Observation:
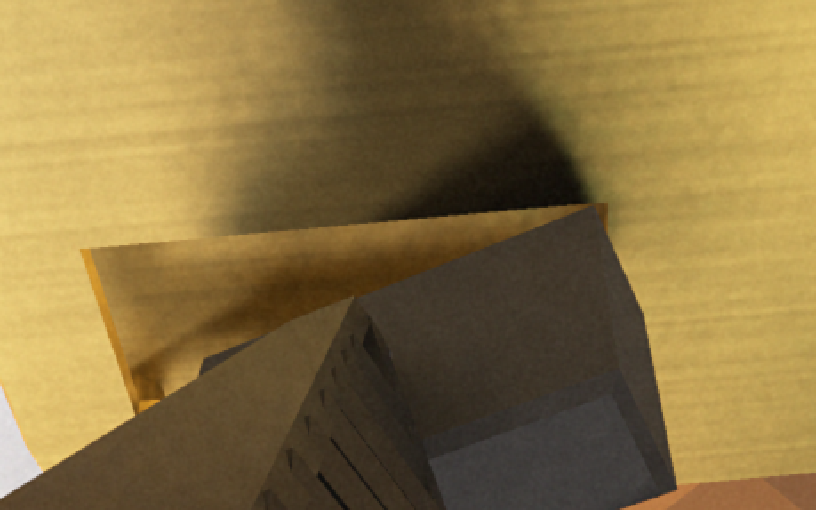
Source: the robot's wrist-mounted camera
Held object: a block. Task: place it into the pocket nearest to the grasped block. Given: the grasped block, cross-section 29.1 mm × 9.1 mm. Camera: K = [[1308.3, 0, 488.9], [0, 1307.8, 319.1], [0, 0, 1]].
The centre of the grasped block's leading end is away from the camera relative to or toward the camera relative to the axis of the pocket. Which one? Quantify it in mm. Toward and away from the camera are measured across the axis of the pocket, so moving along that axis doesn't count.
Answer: Toward, 1 mm
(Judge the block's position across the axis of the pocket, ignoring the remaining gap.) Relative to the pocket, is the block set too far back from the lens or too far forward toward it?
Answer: Too far forward toward the lens, 1 mm.
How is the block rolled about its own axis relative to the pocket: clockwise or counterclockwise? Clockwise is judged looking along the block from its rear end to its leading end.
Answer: Counterclockwise
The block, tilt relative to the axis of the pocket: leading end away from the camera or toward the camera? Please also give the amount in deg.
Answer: Away, 6.6°
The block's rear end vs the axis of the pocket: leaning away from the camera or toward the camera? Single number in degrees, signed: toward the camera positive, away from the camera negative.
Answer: +6.6
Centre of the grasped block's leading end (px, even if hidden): (421, 329)
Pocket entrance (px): (359, 315)
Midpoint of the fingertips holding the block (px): (399, 417)
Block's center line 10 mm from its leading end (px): (415, 416)
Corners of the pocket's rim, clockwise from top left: (79, 249), (607, 202), (610, 375), (135, 417)
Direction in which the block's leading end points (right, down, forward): [0.00, -0.54, 0.84]
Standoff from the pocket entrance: 3 mm
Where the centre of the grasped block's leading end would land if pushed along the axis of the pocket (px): (421, 303)
